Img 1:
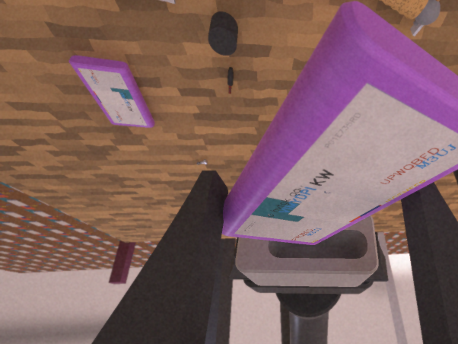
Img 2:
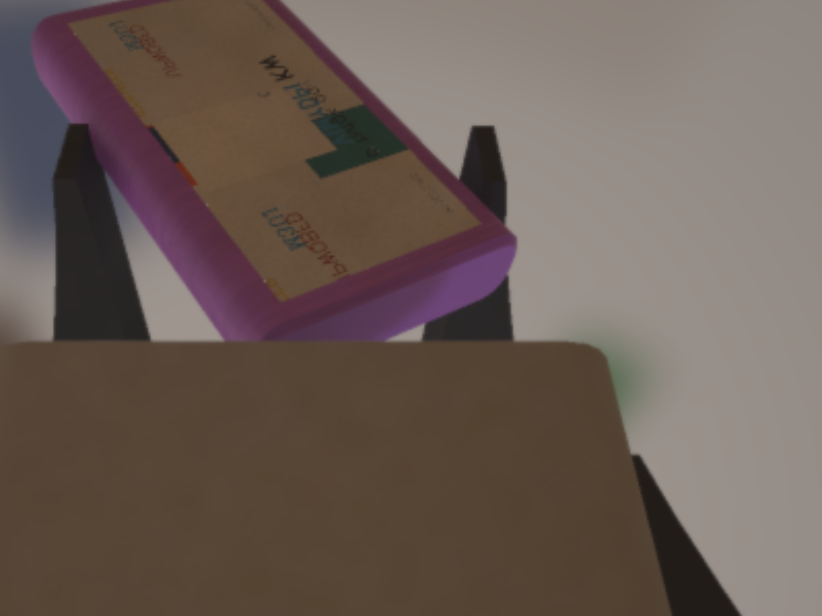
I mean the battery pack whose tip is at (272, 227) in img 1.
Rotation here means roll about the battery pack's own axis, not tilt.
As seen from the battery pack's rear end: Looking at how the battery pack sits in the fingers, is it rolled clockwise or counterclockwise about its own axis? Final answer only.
Counterclockwise

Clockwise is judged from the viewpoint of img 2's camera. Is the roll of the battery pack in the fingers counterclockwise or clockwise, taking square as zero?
Clockwise

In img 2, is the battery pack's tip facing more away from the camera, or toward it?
Toward
